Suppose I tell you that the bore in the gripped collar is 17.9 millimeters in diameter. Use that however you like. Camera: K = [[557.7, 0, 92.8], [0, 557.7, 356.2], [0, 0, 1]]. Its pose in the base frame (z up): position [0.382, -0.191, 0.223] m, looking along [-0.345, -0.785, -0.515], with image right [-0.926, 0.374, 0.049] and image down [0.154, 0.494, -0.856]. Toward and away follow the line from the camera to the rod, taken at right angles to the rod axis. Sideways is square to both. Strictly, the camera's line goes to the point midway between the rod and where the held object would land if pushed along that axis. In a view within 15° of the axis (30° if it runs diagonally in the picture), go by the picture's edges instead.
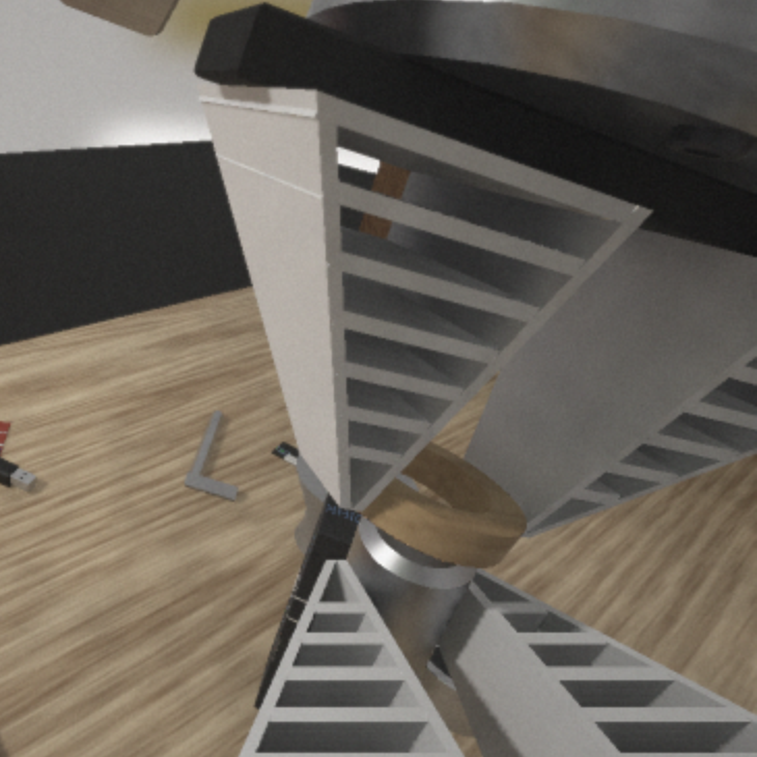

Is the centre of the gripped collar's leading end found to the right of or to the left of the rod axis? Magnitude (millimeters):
Left, 3.1 mm

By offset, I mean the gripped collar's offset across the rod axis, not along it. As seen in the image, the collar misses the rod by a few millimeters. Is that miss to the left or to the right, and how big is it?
To the left, 3.1 mm

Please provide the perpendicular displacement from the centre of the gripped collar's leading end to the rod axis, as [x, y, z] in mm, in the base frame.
[-2.8, 2.0, 0.2]

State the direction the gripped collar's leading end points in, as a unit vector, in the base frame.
[0.25, 0.01, -0.97]

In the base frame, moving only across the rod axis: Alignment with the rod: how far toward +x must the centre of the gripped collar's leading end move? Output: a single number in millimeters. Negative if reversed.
-2.8

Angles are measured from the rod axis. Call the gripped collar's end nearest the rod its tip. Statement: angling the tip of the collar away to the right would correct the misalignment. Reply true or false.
true

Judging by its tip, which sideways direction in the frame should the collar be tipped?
Right

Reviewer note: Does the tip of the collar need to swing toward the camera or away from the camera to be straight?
The tip needs to swing 15.4° away from the camera.

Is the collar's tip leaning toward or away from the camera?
It's leaning toward the camera.

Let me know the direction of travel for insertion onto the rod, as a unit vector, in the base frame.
[-0.05, 0.02, -1.00]

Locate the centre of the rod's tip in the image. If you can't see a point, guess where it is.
(419, 534)

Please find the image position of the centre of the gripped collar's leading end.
(407, 501)

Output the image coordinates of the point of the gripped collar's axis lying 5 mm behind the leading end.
(424, 475)

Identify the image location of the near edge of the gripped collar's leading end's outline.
(395, 539)

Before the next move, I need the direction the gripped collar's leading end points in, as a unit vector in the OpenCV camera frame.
[-0.28, 0.87, 0.40]

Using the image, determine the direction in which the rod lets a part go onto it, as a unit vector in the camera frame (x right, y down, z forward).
[0.00, 0.85, 0.52]

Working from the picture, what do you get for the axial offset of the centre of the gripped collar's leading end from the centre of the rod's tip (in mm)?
6.5 mm

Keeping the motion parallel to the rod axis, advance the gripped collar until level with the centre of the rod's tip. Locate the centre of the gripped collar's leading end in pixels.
(396, 530)

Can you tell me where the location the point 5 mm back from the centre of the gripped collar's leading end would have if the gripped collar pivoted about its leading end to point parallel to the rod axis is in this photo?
(417, 477)
